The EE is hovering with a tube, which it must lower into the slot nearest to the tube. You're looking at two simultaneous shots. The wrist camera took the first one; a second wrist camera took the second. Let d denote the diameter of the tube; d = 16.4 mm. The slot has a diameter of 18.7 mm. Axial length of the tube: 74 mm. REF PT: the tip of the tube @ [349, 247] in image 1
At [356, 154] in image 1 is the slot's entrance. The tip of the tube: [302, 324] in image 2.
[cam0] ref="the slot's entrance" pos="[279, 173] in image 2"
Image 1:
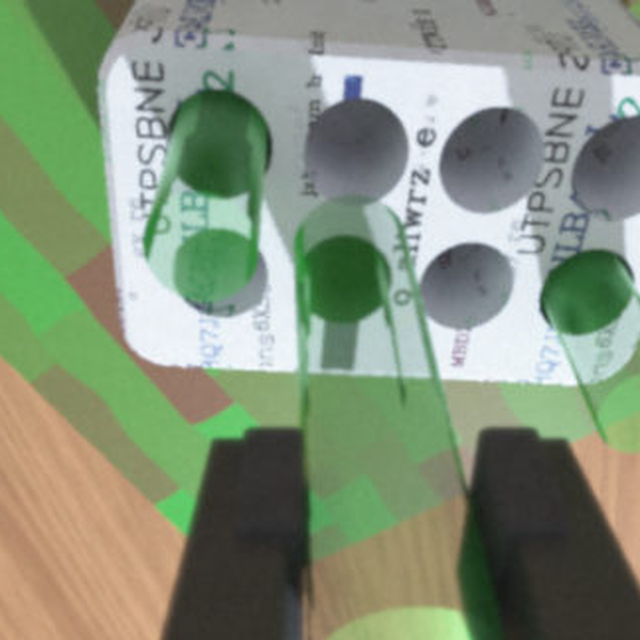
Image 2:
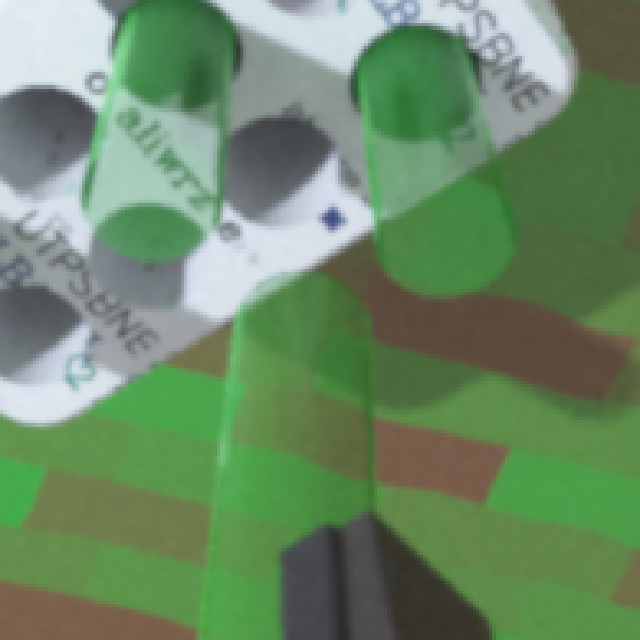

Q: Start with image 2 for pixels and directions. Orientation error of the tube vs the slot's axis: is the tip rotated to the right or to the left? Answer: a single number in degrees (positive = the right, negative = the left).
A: +2.0
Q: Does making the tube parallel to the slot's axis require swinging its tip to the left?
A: Yes
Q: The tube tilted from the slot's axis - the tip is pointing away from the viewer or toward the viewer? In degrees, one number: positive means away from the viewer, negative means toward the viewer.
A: +0.7
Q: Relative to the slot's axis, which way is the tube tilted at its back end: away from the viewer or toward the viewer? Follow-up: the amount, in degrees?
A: 0.7° toward
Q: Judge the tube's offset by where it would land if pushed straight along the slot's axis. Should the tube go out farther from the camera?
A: Yes
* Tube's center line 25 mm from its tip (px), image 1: [363, 344]
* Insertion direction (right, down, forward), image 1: [-0.01, -0.68, 0.73]
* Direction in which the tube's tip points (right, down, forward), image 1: [-0.03, -0.70, 0.71]
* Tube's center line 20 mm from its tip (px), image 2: [298, 432]
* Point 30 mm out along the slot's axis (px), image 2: [278, 290]
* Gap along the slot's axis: 39 mm
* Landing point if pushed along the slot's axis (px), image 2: [298, 165]
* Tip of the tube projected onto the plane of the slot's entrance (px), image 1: [339, 149]
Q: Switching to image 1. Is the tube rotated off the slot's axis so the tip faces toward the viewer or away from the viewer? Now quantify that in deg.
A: 2.0° toward
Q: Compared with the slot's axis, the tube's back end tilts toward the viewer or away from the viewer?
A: Away
